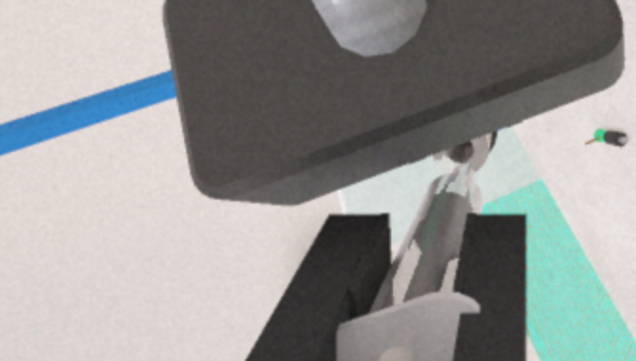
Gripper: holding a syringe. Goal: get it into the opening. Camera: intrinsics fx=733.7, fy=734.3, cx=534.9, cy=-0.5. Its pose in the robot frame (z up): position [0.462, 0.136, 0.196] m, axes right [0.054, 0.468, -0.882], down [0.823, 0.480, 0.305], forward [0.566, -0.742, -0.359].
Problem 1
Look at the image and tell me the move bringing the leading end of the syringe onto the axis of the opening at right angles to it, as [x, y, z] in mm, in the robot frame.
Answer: [-0.5, -1.2, 1.9]

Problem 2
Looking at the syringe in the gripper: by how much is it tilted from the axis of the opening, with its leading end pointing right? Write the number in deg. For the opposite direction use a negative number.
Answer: 1

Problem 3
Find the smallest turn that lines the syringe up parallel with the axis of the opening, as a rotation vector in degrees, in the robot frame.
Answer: [-1, 0, 0]

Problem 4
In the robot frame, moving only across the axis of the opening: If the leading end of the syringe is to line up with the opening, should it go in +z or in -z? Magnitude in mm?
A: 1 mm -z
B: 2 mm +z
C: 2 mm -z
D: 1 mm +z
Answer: B
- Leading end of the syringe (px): (462, 173)
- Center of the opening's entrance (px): (459, 149)
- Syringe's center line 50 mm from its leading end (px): (429, 274)
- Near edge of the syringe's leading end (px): (465, 163)
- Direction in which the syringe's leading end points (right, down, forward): [0.00, -0.06, 1.00]
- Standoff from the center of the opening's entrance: 19 mm
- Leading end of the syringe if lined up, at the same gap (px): (452, 172)
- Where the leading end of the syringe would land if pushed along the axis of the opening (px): (469, 151)
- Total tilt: 1°
